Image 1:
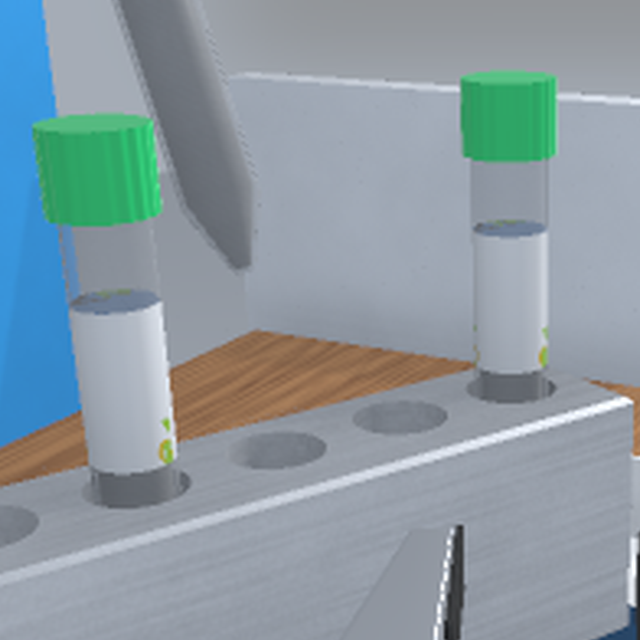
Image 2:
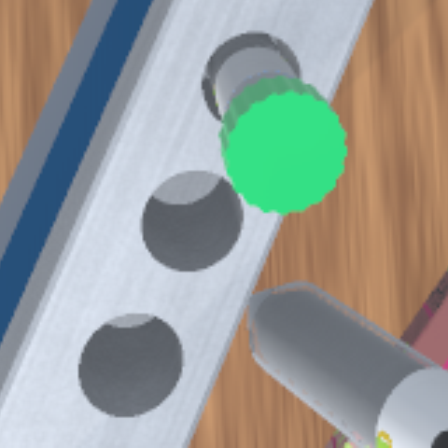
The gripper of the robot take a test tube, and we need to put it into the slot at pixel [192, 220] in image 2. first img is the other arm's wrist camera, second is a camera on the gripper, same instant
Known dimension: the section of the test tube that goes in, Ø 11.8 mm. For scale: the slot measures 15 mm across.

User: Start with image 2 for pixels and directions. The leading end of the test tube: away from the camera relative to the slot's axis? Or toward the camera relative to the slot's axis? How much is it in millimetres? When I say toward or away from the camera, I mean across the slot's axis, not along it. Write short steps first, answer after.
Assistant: Image 2: tip at [257, 303], slot at [192, 220]
Image 1: tip at [245, 273], slot at [276, 450]
Let g be the gap along the axis, d the offset away from image 2's camera, and s the offset to the right in image 2
s ≈ 6.1 mm
In image 2 it looks 12.7 mm out along the axis: 0.26 g + 0.96 d - 0.05 s = 12.7
In image 1 it looks 26.1 mm out along the axis: 0.93 g + 0.33 d + 0.16 s = 26.1
Solving: g = 24.6 mm, d = 6.9 mm
Answer: Away, 6.9 mm
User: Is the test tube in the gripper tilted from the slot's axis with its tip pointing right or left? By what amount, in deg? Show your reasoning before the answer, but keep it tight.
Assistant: Tip at [257, 303]
30 mm back along its center line: [362, 378]
If it were straight, that would be at [279, 384]
The difference has a component of 82.8 px right
At about 8.75 px/mm, that's 82.8 / 8.75 = 9.5 mm
Its rear end leans asin(9.5 / 30) = 18° that way, so its tip points left
Answer: Left, 18 degrees
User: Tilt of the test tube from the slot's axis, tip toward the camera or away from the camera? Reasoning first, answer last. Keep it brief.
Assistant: Tip at [257, 303]
30 mm back along its center line: [362, 378]
If it were straight, that would be at [279, 384]
The difference has a component of 27.7 px away from the camera
At about 8.42 px/mm, that's 27.7 / 8.42 = 3.3 mm
Its rear end leans asin(3.3 / 30) = 6° that way, so its tip points toward the camera
Answer: Toward
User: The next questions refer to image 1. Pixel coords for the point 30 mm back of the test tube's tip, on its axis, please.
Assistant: [178, 68]
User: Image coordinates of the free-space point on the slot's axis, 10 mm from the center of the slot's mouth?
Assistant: [271, 386]
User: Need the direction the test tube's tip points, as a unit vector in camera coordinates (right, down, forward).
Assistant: [0.28, 0.94, 0.21]
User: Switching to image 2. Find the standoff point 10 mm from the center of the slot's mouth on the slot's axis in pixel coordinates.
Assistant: [196, 239]
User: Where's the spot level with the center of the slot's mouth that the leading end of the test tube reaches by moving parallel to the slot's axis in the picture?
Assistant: [242, 251]
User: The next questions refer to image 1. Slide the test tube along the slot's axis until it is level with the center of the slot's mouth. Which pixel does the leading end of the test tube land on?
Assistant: [258, 430]
